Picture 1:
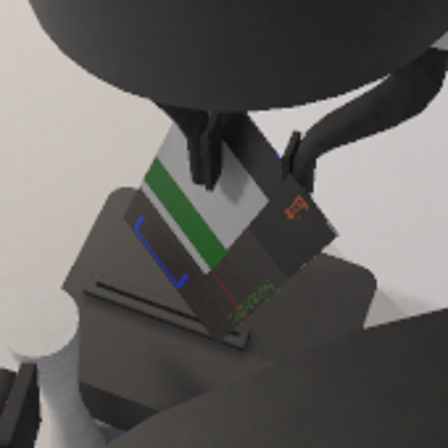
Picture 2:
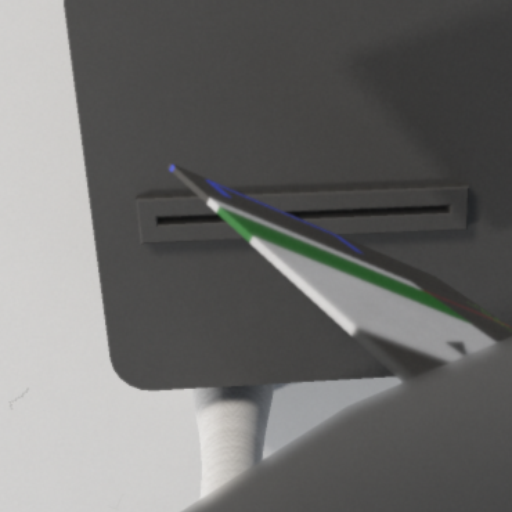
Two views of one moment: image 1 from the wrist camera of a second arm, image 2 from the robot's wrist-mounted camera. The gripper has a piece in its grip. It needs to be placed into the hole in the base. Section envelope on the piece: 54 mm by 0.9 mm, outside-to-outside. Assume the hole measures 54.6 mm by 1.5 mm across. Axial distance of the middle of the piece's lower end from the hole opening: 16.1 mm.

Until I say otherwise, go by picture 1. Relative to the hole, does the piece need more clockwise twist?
No.

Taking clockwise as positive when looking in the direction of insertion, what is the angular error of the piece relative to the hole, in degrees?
29°

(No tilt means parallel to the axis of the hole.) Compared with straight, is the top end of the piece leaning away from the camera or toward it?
Toward

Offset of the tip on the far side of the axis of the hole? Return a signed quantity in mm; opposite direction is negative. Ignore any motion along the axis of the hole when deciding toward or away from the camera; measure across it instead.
2.7

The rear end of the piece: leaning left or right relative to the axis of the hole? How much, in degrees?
16 degrees right

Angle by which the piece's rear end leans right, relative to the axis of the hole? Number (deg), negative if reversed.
16

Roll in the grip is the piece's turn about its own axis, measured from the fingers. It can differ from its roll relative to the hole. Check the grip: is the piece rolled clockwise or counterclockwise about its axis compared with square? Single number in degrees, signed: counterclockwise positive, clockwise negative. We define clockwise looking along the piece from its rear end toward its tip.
-29

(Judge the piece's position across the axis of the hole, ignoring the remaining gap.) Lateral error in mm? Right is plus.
1.2 mm

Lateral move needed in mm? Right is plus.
-1.2 mm
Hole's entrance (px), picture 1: (166, 308)
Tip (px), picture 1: (170, 280)
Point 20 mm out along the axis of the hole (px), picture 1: (167, 281)
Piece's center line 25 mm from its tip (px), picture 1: (193, 249)
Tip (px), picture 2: (312, 226)
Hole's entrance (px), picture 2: (306, 215)
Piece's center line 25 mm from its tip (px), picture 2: (373, 271)
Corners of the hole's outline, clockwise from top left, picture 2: (162, 217), (446, 206), (446, 213), (162, 225)
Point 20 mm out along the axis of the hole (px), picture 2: (313, 250)
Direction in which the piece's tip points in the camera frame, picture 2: [-0.41, -0.38, 0.83]
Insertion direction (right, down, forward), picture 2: [-0.12, -0.43, 0.90]
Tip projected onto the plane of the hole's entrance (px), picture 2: (306, 200)
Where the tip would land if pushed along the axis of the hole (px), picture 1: (170, 302)
